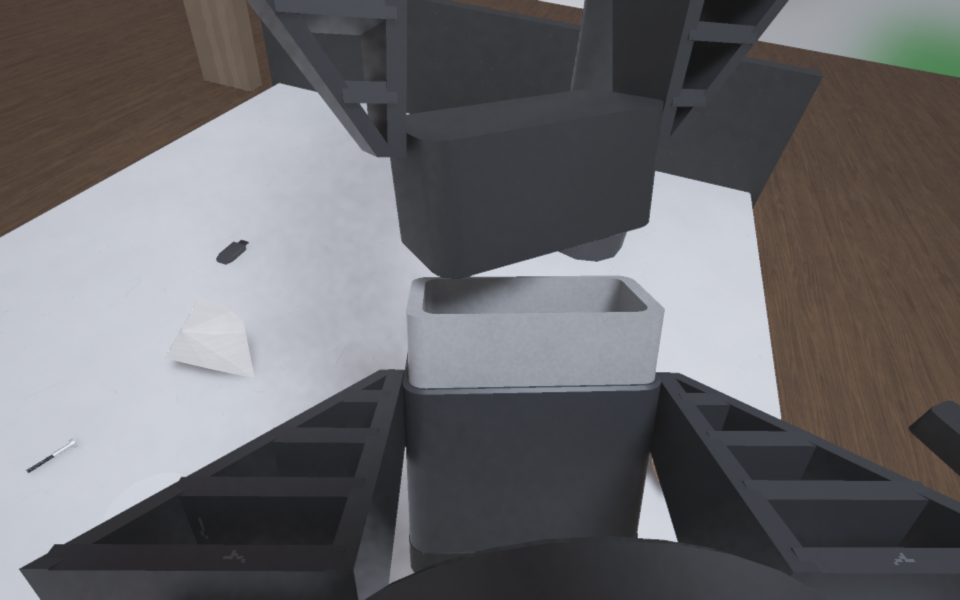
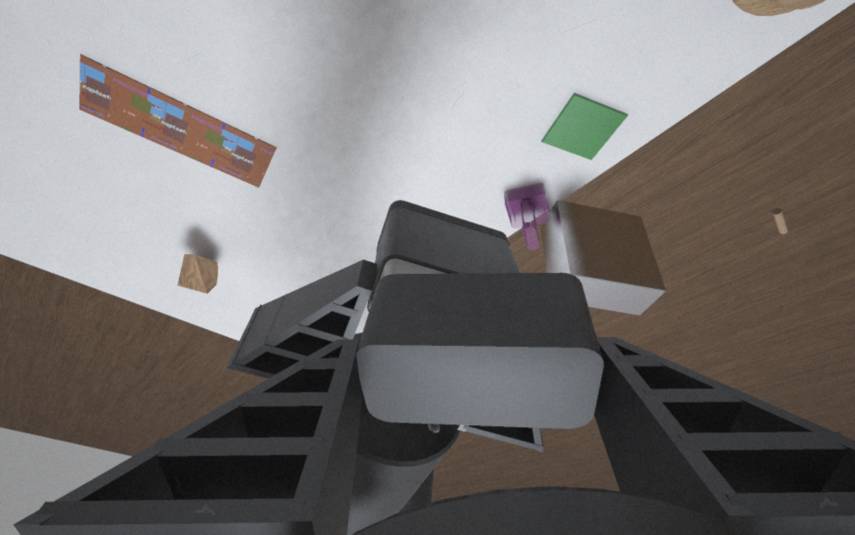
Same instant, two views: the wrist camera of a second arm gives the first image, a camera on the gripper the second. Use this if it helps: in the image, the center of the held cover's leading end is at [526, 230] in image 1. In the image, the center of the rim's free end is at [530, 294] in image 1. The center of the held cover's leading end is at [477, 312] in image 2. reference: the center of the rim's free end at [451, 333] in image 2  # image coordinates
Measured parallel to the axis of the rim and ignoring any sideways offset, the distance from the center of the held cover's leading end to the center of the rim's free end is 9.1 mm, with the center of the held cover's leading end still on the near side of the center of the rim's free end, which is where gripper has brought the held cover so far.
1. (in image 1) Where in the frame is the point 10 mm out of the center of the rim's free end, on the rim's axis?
[532, 243]

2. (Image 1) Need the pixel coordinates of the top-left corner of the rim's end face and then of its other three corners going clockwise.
[412, 277], [629, 275], [671, 314], [404, 317]

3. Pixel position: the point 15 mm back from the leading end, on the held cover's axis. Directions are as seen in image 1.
[526, 159]

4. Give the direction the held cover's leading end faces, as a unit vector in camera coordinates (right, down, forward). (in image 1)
[0.05, 0.87, 0.50]

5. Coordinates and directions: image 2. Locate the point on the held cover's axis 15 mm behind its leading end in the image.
[476, 356]

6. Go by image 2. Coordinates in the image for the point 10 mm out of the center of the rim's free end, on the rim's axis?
[453, 355]

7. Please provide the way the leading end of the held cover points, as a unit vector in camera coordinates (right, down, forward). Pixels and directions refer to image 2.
[0.11, -0.59, 0.80]

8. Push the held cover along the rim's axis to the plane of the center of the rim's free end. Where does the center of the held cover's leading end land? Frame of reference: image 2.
[473, 293]

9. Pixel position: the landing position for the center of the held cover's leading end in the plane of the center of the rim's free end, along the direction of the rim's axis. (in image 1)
[524, 270]

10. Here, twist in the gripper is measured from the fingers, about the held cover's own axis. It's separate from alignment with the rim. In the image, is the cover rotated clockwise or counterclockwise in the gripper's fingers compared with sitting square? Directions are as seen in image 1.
counterclockwise

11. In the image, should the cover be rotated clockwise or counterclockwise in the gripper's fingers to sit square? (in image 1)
clockwise

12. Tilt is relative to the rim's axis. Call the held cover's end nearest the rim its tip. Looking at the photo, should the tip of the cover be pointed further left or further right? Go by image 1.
It should be pointed further left.

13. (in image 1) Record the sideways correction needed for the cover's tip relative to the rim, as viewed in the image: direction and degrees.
Left, 2.6°

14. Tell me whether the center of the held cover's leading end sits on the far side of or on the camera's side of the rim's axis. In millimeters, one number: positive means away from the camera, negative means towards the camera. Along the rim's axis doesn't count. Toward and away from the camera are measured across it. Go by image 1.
14.5

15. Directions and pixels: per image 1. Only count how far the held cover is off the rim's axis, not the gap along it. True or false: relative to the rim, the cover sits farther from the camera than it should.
True

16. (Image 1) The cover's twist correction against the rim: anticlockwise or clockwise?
The twist correction is clockwise.

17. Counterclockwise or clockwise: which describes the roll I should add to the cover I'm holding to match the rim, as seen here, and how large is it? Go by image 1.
Clockwise, 23.8°.

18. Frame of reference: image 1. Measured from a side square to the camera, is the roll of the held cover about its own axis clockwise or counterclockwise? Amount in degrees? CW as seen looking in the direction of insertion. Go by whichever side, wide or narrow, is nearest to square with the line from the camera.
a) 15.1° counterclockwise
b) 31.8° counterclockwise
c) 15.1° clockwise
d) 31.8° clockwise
b

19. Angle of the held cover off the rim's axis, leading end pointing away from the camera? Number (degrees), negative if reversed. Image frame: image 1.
9.5

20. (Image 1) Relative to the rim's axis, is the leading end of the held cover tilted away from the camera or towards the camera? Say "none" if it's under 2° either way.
away

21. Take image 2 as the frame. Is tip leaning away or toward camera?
toward

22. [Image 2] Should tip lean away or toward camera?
away
